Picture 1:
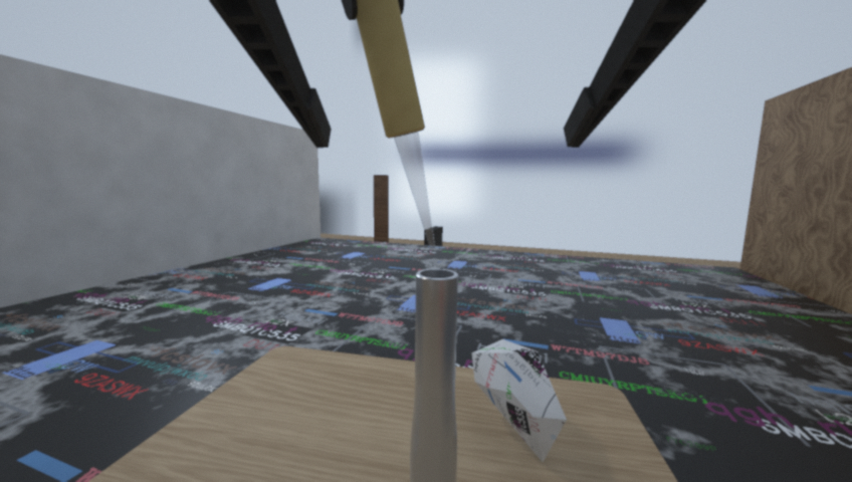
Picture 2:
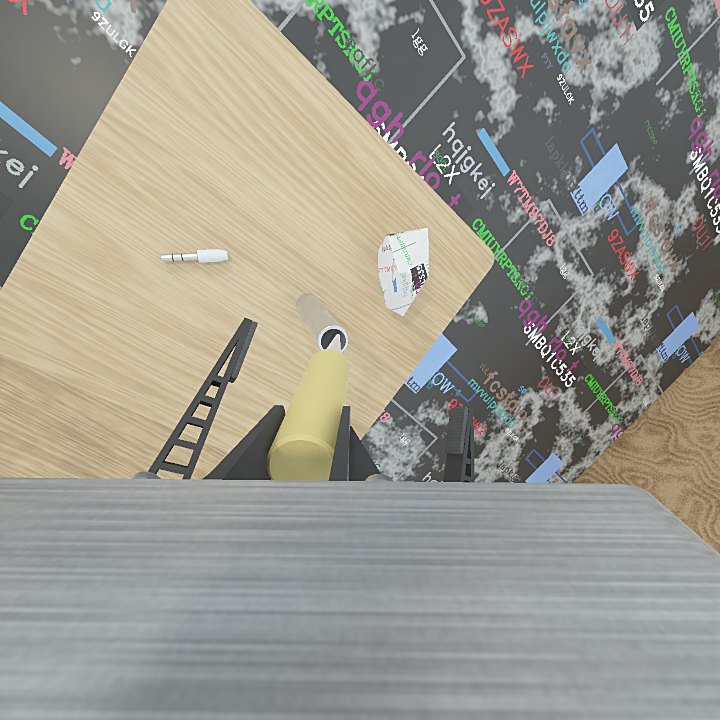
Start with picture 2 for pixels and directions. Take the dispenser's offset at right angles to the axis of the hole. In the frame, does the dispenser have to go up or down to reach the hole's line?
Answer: It has to go down in the frame.
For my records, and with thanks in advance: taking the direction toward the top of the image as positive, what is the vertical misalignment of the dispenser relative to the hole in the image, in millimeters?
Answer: +6.2 mm
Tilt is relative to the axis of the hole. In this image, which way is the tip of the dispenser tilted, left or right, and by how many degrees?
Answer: Right, 15 degrees
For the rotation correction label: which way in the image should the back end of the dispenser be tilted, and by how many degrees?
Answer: Right, 15°
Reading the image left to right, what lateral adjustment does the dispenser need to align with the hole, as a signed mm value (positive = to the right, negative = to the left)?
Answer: -0.9 mm
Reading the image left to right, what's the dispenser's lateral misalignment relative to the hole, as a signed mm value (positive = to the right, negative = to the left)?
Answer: +0.9 mm
